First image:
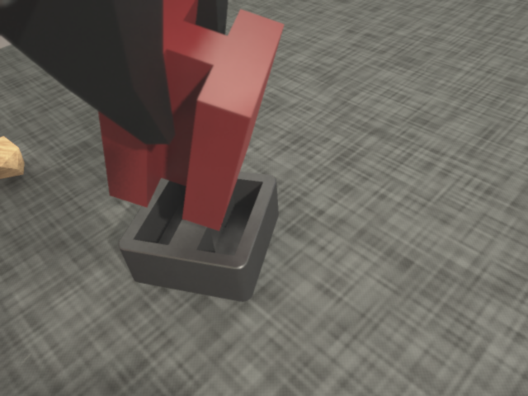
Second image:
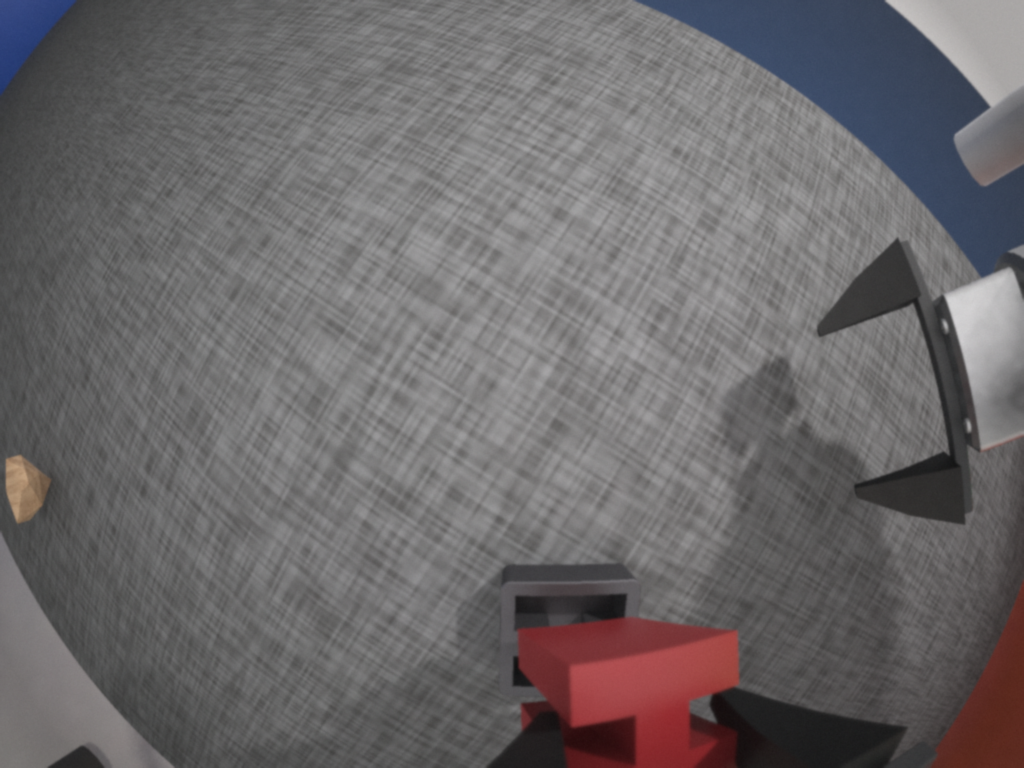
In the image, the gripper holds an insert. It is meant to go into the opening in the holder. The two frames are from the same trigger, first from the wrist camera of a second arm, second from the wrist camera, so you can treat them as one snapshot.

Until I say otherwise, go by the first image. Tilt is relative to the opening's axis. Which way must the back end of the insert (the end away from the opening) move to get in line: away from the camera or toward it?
Away from the camera

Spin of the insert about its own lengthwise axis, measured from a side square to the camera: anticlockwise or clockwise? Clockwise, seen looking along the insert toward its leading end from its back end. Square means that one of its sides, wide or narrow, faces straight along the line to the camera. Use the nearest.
clockwise

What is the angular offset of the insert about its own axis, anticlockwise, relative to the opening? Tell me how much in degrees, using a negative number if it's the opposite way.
2

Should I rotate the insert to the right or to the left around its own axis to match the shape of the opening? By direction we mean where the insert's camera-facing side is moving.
left

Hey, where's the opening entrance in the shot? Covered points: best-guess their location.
(201, 209)

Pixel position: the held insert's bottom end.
(183, 170)

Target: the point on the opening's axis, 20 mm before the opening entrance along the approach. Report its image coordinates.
(191, 168)

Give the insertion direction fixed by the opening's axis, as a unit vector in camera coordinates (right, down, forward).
[0.07, 0.72, 0.69]

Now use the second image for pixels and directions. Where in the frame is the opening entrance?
(568, 643)

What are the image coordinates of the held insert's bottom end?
(579, 679)

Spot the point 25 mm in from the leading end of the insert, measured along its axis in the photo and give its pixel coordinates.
(609, 699)

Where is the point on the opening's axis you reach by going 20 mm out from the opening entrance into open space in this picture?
(576, 673)

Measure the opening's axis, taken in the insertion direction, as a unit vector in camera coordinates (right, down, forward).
[0.01, 0.11, 0.99]

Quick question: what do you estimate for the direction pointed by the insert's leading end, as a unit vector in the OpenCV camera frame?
[-0.16, 0.43, 0.89]

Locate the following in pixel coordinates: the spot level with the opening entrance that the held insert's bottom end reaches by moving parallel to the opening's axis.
(571, 649)

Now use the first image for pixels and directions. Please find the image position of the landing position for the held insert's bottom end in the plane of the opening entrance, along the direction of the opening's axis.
(194, 210)

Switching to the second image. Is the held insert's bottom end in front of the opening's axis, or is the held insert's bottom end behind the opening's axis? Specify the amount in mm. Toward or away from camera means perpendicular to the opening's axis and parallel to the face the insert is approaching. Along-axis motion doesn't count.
2.8 mm behind
